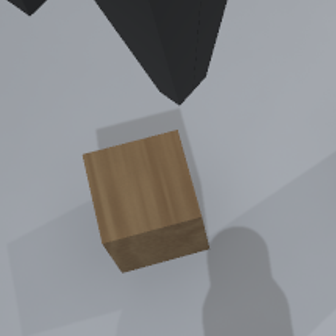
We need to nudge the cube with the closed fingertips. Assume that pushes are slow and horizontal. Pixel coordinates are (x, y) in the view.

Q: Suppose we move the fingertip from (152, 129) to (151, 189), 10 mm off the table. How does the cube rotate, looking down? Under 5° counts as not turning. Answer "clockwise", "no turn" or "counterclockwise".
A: no turn
